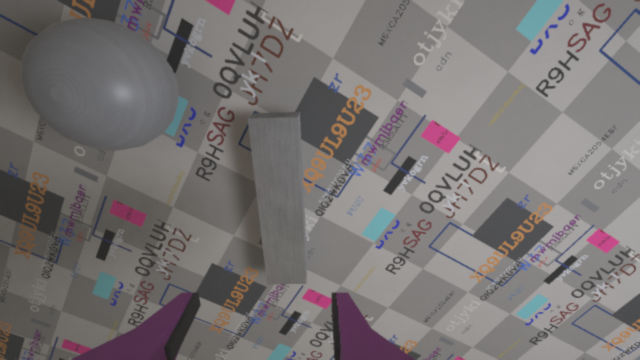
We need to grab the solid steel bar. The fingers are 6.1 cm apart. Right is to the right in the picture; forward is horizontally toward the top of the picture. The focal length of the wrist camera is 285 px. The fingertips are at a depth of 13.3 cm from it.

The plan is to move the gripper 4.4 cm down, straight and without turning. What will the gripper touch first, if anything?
Nothing

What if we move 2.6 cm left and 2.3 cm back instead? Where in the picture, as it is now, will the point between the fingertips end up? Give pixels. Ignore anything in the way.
(216, 334)
